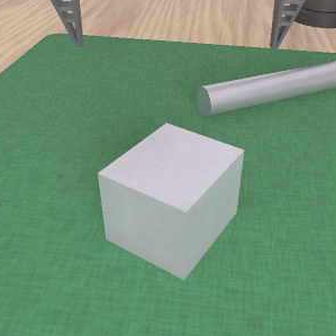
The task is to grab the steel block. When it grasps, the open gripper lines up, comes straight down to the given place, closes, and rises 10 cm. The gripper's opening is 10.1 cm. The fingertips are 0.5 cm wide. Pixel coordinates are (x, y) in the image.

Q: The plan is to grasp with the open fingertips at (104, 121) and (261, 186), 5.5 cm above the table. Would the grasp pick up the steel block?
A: No.
